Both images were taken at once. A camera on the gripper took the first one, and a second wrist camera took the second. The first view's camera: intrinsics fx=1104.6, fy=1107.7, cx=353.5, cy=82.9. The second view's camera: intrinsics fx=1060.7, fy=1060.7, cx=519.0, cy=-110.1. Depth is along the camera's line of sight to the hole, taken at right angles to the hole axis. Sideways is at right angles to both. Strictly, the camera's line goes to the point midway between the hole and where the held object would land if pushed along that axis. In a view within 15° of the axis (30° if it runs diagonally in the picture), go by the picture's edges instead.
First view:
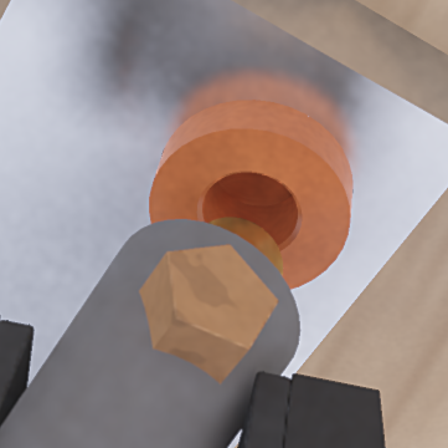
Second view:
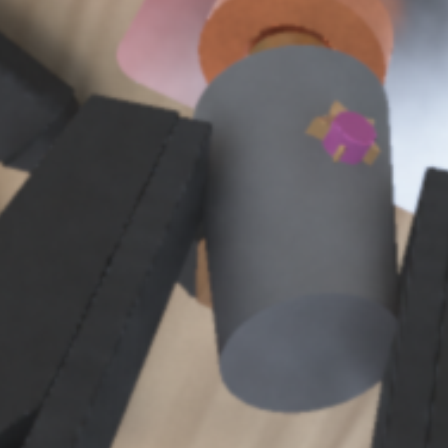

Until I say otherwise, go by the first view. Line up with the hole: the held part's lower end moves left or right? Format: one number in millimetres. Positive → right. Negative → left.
0.0

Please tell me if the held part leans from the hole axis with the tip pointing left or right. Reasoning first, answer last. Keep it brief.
Tip at [241, 255]
10 mm back along its center line: [182, 337]
If it were straight, that would be at [222, 347]
The difference has a component of 40.8 px left
At about 14.86 px/mm, that's 40.8 / 14.86 = 2.7 mm
Its tail end leans asin(2.7 / 10) = 16° that way, so its tip points right
=> right

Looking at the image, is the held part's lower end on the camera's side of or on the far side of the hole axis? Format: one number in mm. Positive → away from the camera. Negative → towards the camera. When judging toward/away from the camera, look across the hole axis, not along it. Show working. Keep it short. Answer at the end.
The first view: tip at [241, 255], hole at [249, 215]
The second view: tip at [287, 66], hole at [292, 63]
Let g be the gap along the axis, d the offset away from the first view's camera, and s the offset to the right in the first view
s ≈ 0.0 mm
In the first view it looks 3.0 mm out along the axis: 0.59 g + 0.8 d = 3.0
In the second view it looks 0.3 mm out along the axis: 0.65 g - 0.75 d + 0.12 s = 0.3
Solving: g = 2.6 mm, d = 1.8 mm
=> +1.8
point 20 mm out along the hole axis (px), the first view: [210, 409]
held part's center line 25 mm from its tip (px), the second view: [311, 333]
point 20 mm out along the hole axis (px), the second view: [224, 253]
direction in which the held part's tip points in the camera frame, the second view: [-0.24, -0.50, 0.83]
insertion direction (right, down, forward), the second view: [0.04, -0.48, 0.87]
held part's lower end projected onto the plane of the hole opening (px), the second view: [294, 46]
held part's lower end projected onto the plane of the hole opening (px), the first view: [245, 234]
